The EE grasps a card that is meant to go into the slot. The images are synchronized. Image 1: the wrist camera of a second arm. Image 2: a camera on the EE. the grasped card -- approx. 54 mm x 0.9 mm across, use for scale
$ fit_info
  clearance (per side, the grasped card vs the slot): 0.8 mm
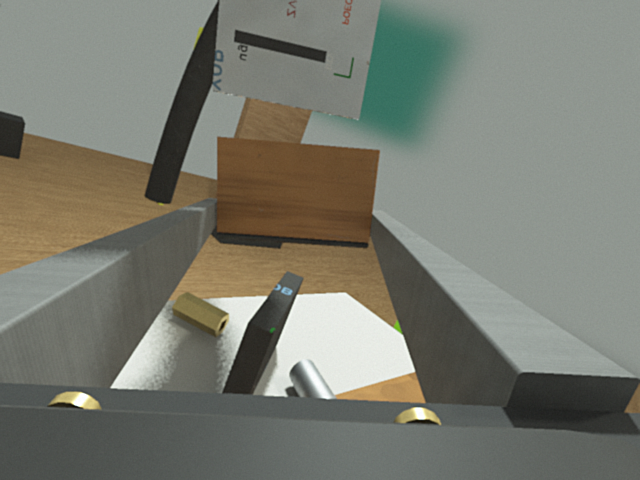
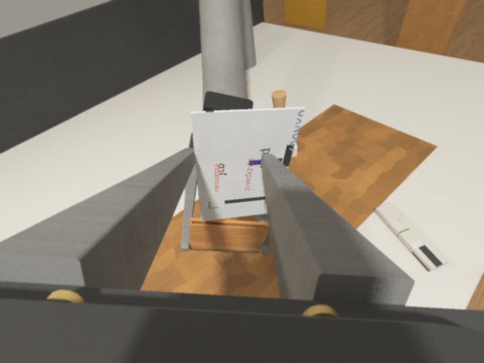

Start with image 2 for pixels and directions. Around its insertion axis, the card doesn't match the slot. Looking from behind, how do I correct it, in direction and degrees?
Clockwise by 9°
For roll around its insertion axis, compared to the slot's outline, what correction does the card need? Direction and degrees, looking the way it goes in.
Clockwise 9°
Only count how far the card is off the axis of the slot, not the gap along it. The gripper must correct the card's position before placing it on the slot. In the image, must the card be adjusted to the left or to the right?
To the left
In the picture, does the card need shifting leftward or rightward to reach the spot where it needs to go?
It needs shifting leftward.
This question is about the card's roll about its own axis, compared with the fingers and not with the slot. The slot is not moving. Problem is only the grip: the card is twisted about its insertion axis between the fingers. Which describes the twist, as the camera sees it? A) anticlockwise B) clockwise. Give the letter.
A
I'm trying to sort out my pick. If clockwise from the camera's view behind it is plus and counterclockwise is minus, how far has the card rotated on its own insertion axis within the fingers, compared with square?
-12°
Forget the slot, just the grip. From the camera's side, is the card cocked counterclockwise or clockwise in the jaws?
counterclockwise
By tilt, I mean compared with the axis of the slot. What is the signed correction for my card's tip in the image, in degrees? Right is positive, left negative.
-5°
